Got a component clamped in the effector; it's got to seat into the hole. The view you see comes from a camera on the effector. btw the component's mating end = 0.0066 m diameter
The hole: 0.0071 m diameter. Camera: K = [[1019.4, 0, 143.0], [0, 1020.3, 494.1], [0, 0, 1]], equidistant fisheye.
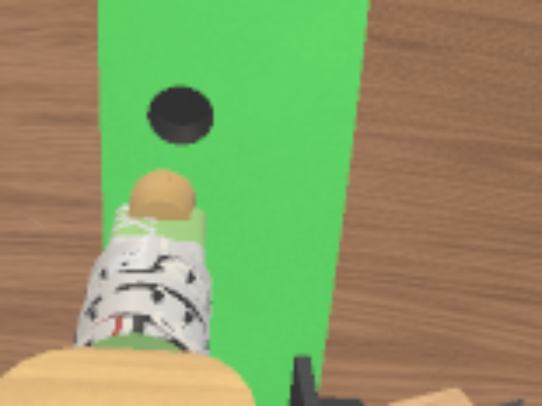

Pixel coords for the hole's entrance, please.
[180, 115]
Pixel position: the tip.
[163, 198]
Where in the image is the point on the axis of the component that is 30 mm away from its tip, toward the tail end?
[139, 362]
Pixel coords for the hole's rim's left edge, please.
[149, 112]
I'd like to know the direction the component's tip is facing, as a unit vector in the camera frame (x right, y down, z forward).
[0.08, -0.66, 0.75]
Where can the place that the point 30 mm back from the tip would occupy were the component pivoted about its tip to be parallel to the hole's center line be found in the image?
[139, 389]
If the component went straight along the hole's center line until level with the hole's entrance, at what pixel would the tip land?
[171, 138]
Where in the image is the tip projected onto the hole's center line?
[174, 174]
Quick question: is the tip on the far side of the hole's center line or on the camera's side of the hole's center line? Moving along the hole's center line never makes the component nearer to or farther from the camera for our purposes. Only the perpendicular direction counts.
far side
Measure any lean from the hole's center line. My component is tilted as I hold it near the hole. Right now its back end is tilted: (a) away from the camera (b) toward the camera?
b
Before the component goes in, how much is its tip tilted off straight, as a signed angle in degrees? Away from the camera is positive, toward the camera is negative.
+5.1°
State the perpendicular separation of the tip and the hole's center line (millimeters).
3.0 mm
